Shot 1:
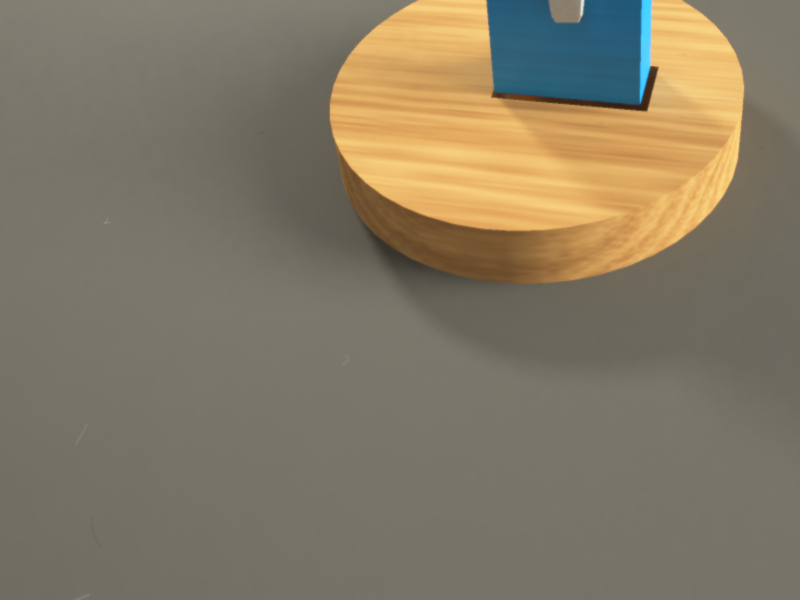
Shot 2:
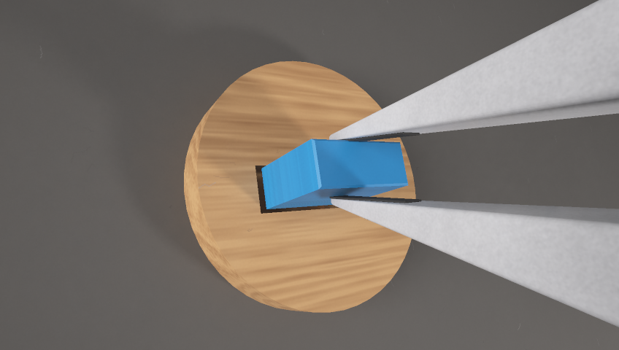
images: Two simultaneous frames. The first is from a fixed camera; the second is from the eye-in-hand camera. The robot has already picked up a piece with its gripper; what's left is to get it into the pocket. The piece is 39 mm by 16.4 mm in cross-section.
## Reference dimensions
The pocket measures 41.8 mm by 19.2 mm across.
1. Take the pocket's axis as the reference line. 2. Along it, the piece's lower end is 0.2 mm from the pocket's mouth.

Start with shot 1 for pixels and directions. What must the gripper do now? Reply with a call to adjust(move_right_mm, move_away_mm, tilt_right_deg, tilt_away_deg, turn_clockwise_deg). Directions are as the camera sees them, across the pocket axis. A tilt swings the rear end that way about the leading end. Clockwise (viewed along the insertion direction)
adjust(0.7, -0.2, 0, 0, 0)
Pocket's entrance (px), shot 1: (574, 82)
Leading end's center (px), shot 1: (572, 81)
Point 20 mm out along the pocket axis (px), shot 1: (573, 19)
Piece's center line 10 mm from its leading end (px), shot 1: (571, 50)
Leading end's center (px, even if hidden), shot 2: (305, 187)
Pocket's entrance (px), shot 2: (303, 187)
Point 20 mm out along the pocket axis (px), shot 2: (330, 176)
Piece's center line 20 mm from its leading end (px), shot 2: (332, 176)
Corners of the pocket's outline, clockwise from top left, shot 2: (255, 165), (340, 165), (346, 207), (260, 213)
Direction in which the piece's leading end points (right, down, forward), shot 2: [-0.52, 0.24, 0.82]
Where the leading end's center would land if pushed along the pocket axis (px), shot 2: (305, 187)
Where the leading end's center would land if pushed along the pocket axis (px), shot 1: (572, 81)
